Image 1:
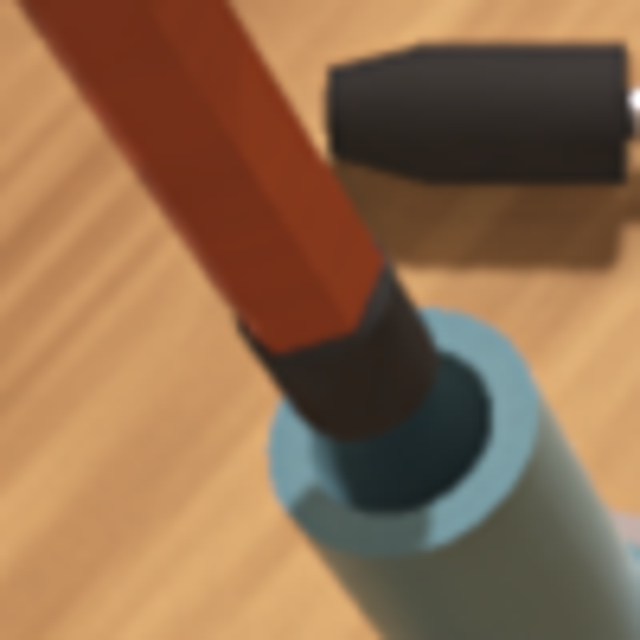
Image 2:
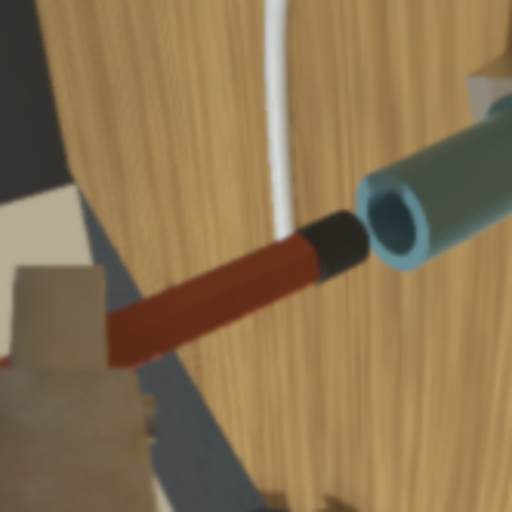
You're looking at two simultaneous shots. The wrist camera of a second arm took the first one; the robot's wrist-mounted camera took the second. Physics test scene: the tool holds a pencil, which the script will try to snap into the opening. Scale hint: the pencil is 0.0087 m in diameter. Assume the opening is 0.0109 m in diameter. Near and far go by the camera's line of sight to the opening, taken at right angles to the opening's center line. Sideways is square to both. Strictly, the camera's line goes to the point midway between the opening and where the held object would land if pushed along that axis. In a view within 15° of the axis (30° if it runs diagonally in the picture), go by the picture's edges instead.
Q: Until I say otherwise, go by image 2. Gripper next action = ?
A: It's lined up and straight, so slide it straight in.
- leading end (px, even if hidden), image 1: [368, 380]
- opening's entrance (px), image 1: [401, 429]
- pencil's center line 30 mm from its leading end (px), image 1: [160, 58]
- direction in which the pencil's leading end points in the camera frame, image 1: [0.25, 0.45, 0.86]
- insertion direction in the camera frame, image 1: [0.25, 0.45, 0.86]
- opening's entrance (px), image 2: [391, 221]
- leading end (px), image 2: [355, 234]
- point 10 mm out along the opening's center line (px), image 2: [341, 246]
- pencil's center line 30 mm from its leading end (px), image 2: [185, 313]
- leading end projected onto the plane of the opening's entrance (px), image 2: [388, 218]
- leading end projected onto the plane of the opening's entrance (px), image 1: [406, 439]
